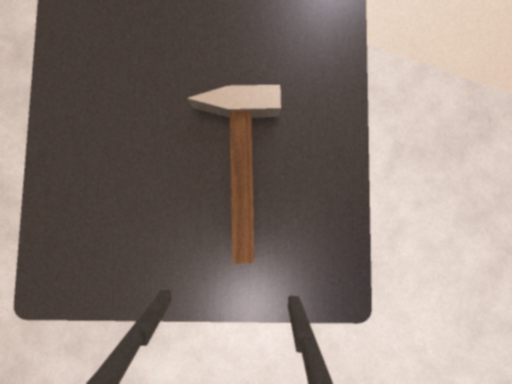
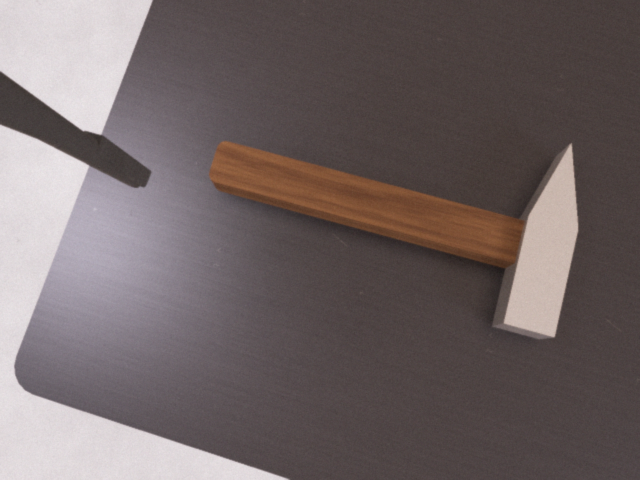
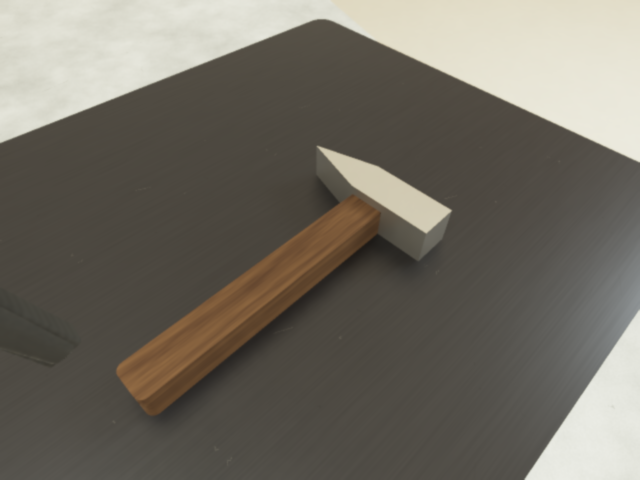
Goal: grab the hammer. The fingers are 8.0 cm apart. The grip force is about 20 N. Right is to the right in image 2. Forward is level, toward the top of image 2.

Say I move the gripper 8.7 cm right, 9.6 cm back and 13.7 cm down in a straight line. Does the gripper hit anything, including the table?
Yes
